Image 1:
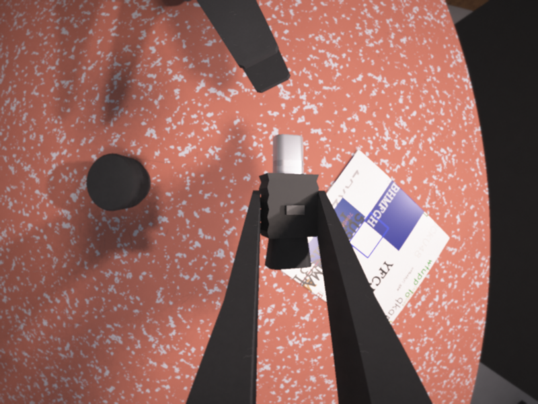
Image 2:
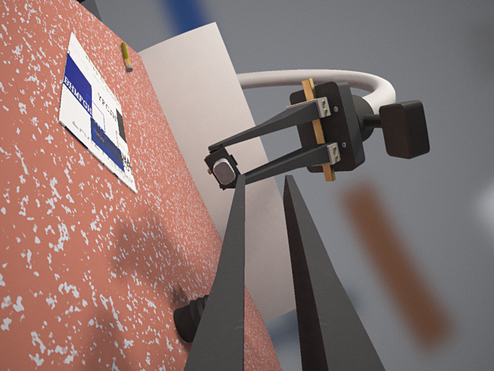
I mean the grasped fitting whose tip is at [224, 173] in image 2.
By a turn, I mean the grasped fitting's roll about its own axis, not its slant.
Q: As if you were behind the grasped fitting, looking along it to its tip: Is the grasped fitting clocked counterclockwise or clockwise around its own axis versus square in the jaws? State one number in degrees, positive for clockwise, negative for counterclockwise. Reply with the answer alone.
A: 16

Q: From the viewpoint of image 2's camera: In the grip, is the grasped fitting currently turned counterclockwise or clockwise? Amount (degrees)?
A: counterclockwise, 16°
